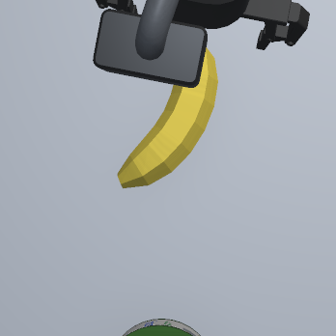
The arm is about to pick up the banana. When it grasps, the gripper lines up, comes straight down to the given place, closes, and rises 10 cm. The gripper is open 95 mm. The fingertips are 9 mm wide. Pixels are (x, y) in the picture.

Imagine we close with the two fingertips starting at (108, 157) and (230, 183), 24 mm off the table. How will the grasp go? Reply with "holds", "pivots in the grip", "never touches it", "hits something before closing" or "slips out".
slips out
